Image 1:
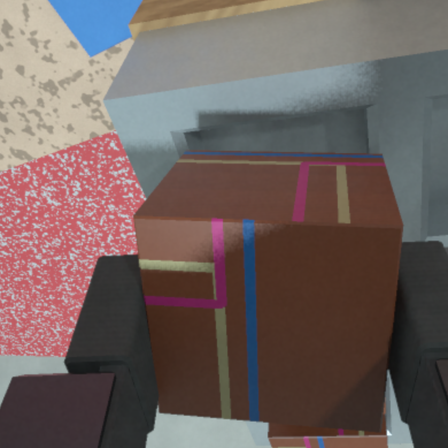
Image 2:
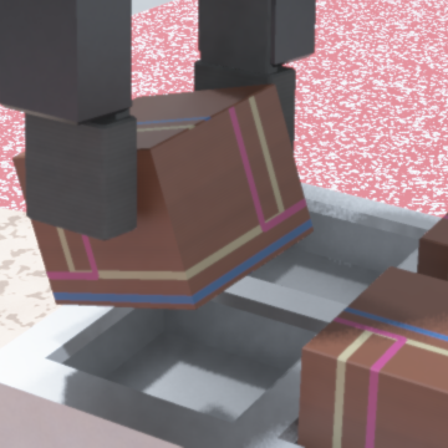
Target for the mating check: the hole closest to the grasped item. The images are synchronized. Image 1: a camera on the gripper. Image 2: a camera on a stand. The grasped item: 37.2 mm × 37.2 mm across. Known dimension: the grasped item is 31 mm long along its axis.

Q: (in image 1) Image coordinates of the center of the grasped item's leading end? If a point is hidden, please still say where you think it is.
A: (281, 238)

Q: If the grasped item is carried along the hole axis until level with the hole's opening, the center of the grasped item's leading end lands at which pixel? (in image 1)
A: (283, 189)

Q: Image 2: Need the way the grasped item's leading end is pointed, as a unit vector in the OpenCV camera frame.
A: [0.26, 0.95, 0.19]

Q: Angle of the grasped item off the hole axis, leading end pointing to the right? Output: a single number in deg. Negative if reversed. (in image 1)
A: 3.6

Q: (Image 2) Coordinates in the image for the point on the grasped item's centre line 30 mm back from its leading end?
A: (144, 124)

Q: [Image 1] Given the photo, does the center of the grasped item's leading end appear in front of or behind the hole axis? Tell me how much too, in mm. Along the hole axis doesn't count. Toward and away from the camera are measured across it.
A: In front, 2.2 mm

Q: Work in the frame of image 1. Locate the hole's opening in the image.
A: (286, 196)

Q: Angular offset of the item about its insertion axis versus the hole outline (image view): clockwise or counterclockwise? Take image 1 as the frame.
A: clockwise

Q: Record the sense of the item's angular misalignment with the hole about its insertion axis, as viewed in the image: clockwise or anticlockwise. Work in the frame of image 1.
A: clockwise

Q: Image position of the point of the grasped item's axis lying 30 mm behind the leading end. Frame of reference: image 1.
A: (265, 328)

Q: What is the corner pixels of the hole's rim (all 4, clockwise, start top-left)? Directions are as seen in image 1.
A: (181, 137), (367, 113), (375, 247), (224, 259)

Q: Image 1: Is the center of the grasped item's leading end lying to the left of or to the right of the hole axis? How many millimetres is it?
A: Left, 0.5 mm

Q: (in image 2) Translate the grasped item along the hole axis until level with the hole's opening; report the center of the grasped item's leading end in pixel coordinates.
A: (184, 338)

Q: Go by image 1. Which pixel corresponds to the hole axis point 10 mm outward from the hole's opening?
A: (284, 227)

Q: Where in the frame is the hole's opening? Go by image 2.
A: (194, 341)

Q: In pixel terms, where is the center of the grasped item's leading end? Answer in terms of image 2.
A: (185, 268)

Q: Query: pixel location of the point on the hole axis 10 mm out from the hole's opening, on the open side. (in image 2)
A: (195, 296)

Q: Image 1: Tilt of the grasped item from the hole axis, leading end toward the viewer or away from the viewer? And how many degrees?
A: Away, 18.3°

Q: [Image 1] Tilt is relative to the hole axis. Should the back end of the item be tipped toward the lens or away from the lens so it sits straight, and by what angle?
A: Away from the lens, 18.3°

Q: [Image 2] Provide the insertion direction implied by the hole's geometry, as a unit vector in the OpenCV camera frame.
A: [-0.02, 0.94, 0.35]

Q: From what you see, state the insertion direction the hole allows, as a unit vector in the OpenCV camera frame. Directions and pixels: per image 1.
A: [0.07, -0.68, 0.73]

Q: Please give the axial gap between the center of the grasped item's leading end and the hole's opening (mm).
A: 15.5 mm

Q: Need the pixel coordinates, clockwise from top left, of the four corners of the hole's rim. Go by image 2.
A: (58, 356), (164, 278), (325, 326), (230, 415)

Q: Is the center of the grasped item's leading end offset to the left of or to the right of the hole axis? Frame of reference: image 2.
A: Left

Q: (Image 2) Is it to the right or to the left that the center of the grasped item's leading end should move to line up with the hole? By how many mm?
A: Right, 2.0 mm
